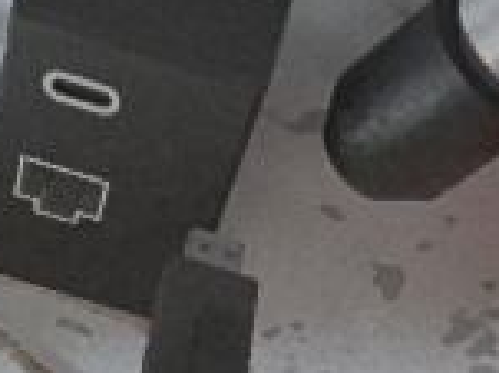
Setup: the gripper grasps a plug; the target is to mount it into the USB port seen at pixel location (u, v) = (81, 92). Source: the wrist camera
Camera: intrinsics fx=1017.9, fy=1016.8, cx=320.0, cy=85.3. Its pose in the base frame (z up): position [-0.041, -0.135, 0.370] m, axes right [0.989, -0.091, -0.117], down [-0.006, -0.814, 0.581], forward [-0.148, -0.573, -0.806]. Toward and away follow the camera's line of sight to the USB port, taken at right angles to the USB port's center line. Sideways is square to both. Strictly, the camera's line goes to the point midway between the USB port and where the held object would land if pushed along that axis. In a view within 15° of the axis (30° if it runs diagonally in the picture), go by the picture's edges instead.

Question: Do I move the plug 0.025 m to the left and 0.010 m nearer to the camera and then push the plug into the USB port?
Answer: No. Swing the plug's rear end 5° to the left, pivoting on its tip. Turn it 6° anticlockwise, as seen from its rear end. Then make that move, and guide it straight in.
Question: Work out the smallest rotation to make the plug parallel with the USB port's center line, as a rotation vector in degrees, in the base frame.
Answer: [-4, -4, 0]
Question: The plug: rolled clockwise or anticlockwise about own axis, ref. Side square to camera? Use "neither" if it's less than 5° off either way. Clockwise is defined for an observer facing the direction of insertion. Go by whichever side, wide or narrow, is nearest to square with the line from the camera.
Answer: clockwise
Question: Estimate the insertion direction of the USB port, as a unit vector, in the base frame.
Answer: [0.00, 0.00, -1.00]
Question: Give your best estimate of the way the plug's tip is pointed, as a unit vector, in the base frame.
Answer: [-0.07, 0.06, -1.00]
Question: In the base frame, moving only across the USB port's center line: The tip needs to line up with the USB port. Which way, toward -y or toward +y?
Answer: +y
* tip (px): (216, 239)
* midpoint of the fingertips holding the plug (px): (206, 328)
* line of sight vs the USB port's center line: 41°
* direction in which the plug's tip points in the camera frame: [0.04, -0.63, 0.78]
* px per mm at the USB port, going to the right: 7.4
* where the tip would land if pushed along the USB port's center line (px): (226, 205)
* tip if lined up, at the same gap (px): (64, 124)
